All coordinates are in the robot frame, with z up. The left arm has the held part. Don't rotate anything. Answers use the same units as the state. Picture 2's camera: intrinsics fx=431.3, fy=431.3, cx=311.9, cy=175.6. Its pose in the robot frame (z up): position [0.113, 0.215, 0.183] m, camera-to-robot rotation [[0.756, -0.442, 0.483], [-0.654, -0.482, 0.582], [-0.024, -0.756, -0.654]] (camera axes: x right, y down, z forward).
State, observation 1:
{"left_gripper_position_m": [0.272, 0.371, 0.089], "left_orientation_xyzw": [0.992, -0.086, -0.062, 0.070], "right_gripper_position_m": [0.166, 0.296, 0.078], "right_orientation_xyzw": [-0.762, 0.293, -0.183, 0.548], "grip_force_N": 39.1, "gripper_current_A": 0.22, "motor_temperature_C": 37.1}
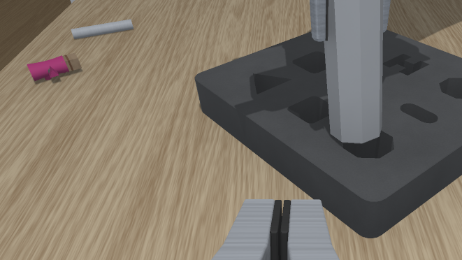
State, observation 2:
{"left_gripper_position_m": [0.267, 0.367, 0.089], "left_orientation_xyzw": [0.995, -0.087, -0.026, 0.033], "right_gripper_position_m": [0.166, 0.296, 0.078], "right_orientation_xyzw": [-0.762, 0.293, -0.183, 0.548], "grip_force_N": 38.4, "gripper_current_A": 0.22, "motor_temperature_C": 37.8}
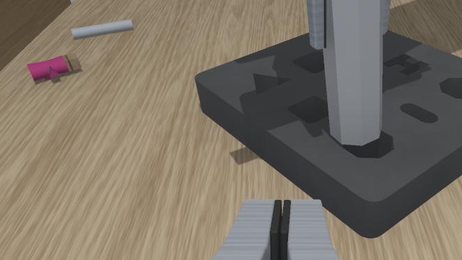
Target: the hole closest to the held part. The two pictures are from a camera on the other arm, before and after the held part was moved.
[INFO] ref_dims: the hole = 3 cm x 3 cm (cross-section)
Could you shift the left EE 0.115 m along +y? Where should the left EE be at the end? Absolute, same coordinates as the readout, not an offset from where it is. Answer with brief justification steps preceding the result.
Now at [0.267, 0.367, 0.089]
Move by [0.000, 0.115, 0.000]
x: 0.267 + 0.000 = 0.267
y: 0.367 + 0.115 = 0.482
z: 0.089 + 0.000 = 0.089
Answer: [0.267, 0.482, 0.089]

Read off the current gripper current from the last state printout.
0.22 A

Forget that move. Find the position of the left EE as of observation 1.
[0.272, 0.371, 0.089]

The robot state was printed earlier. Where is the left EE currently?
[0.267, 0.367, 0.089]
